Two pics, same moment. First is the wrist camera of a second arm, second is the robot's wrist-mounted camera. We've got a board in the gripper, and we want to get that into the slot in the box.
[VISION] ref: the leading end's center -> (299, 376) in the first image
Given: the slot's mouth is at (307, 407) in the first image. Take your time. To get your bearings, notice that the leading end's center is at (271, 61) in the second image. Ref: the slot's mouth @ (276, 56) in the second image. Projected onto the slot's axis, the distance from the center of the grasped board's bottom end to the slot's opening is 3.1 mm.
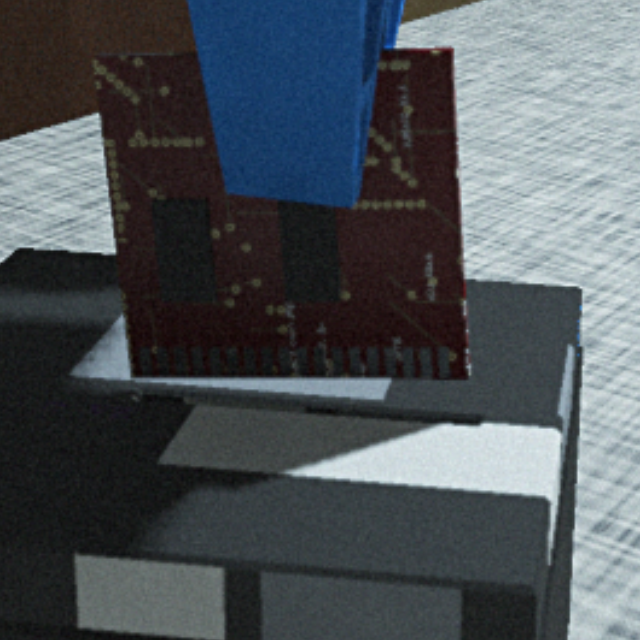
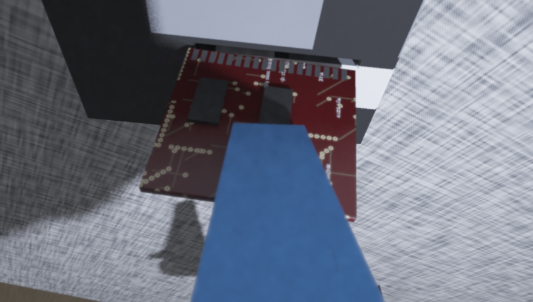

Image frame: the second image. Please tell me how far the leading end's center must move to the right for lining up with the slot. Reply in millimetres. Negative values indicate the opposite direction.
+1.1
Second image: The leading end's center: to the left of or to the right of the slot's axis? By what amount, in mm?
Left, 1.1 mm
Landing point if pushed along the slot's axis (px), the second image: (272, 52)
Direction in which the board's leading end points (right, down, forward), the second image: [0.12, -0.80, 0.59]
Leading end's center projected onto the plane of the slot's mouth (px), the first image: (299, 401)
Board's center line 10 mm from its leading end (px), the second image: (266, 92)
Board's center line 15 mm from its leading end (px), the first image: (289, 253)
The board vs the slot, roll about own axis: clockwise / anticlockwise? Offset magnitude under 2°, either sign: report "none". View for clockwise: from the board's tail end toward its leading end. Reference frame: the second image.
none
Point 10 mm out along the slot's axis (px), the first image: (307, 326)
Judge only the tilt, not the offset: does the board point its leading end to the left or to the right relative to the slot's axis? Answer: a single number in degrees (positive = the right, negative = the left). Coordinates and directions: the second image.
+4
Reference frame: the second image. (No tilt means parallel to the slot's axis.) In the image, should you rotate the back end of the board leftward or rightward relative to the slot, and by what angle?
Rightward, 4°
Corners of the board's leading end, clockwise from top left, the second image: (189, 47), (355, 69), (353, 74), (189, 52)
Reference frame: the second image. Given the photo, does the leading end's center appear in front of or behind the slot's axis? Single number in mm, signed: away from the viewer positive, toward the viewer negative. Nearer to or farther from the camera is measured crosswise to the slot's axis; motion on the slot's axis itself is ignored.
-1.2
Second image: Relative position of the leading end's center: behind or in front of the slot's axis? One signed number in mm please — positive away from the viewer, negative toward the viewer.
-1.2
